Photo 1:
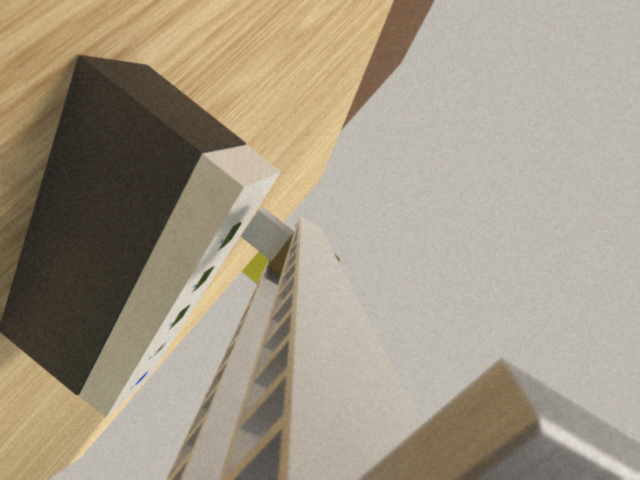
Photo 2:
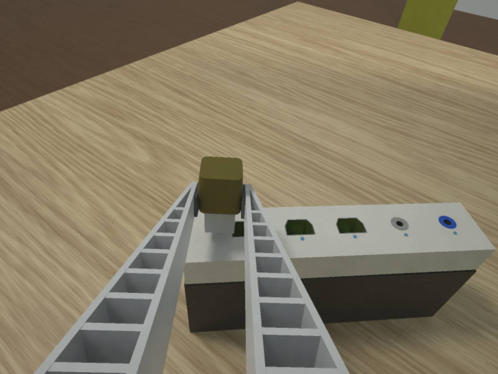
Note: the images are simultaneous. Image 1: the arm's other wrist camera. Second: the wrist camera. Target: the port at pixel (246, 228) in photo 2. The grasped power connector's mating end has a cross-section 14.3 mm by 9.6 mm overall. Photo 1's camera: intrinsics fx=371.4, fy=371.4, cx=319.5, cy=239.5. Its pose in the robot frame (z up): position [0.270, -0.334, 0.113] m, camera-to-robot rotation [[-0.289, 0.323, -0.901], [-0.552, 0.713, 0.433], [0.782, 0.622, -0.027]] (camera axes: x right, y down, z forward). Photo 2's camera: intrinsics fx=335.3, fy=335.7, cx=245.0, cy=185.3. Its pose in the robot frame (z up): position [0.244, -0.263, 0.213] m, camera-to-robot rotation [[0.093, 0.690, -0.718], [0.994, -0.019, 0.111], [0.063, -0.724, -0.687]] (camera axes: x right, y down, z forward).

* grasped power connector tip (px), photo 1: (253, 220)
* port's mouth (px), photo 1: (231, 234)
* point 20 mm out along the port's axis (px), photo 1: (266, 263)
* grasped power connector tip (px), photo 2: (219, 225)
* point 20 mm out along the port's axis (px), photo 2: (248, 202)
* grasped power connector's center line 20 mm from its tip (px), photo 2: (220, 197)
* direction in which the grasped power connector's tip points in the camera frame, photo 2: [-0.07, 0.72, 0.69]
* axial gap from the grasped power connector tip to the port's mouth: 5 mm
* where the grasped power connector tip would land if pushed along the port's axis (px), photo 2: (219, 232)
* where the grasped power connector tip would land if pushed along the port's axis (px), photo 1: (243, 212)
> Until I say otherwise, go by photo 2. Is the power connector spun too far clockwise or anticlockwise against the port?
clockwise
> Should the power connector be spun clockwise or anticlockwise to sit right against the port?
anticlockwise
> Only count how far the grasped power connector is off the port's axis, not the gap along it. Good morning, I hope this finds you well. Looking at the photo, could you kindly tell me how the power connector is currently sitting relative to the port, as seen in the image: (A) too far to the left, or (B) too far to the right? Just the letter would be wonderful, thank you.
A
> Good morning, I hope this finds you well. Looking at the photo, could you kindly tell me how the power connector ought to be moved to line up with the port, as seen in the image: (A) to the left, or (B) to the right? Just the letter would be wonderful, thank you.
B
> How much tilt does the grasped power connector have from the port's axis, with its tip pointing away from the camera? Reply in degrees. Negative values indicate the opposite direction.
0
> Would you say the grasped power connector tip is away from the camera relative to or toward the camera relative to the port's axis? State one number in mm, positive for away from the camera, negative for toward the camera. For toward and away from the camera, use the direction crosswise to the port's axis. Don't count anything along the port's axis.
-3
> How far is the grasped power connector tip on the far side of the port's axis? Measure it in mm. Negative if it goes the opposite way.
-3
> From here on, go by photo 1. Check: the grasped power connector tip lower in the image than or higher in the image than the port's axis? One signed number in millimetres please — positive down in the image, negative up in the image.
-11
